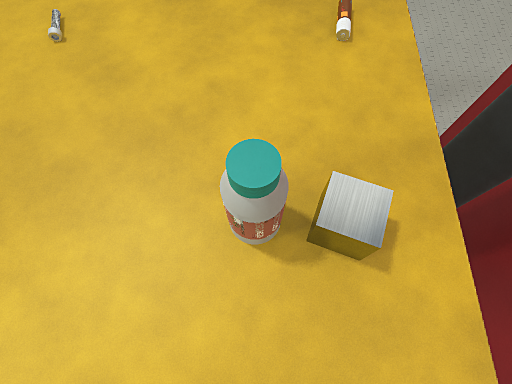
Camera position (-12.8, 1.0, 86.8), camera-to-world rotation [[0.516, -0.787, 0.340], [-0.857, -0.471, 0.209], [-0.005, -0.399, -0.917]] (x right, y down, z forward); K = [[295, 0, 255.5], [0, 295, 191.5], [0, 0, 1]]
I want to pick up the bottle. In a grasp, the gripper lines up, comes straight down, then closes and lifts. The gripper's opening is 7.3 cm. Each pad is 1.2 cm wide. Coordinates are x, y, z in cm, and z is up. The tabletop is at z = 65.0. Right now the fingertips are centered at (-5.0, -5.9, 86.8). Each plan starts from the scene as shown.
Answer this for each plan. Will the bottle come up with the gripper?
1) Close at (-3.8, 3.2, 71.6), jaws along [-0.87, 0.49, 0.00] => No
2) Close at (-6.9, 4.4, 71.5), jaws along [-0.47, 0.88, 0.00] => Yes
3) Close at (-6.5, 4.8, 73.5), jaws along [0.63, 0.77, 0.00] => Yes
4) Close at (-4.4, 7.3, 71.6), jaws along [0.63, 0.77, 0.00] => No
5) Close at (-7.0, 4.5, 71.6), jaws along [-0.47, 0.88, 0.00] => Yes
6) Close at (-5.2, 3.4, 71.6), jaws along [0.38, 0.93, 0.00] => No
